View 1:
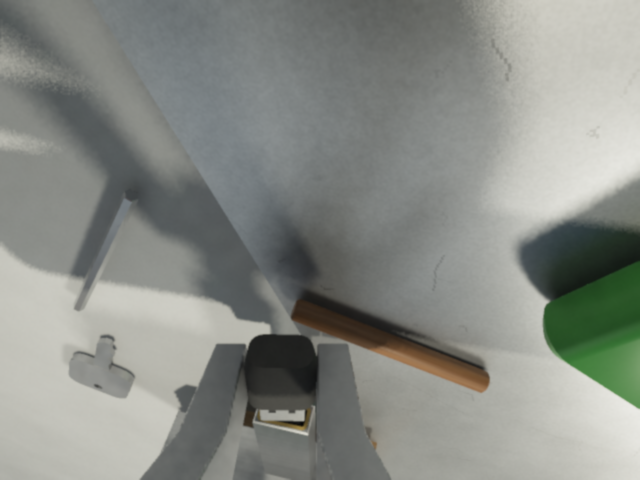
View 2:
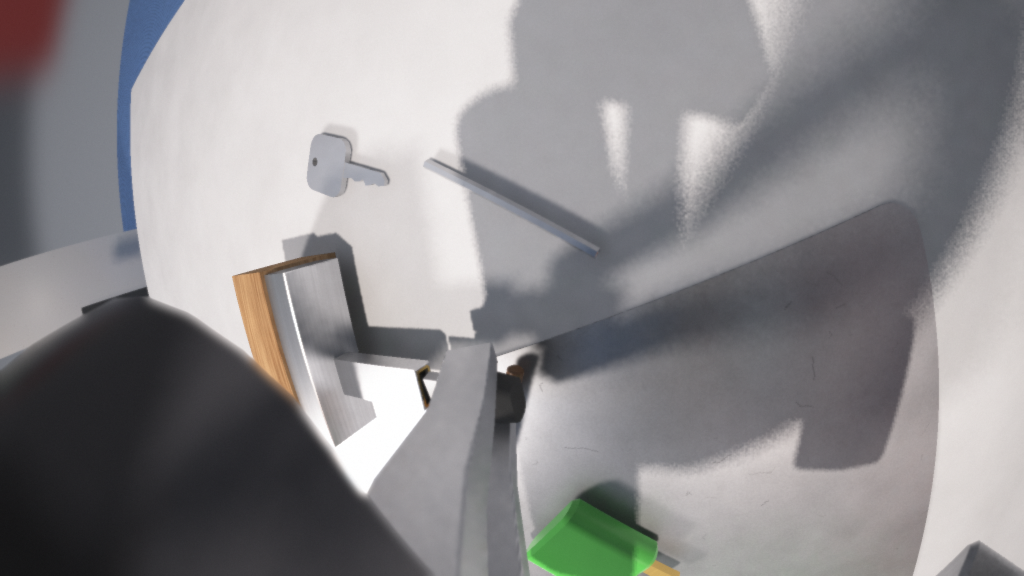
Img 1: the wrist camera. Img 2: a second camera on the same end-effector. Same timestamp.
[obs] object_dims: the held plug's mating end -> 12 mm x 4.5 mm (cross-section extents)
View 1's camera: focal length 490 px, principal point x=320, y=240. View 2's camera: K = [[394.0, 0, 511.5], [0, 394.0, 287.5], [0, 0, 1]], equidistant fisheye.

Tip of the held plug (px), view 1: x=282, y=413
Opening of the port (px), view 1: x=284, y=413
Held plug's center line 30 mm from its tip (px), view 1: x=280, y=356
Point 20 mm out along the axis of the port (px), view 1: x=279, y=380
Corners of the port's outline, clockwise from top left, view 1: x=265, y=400, x=307, y=410, x=303, y=427, x=260, y=417
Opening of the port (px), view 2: x=426, y=386
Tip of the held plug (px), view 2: x=431, y=388
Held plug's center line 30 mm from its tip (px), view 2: x=511, y=399
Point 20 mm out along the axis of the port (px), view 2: x=475, y=392
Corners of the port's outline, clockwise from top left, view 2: x=418, y=373, x=427, y=367, x=434, y=398, x=426, y=405
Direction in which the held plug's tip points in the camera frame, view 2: [-0.91, 0.00, 0.40]
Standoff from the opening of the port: 2.5 mm
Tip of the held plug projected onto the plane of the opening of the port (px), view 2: x=425, y=387
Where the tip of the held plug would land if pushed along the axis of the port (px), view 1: x=283, y=416
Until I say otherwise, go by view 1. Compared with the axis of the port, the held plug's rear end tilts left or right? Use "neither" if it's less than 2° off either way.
Right
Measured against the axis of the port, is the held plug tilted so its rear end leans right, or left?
Right
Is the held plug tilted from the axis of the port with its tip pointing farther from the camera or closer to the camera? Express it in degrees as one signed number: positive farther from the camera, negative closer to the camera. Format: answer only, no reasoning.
-1.0
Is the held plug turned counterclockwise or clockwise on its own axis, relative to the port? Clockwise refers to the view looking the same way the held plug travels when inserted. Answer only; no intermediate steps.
Counterclockwise
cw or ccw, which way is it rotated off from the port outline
ccw
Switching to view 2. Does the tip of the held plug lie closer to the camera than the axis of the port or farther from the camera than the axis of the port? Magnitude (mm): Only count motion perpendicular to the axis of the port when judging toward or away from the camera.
Closer, 0.7 mm
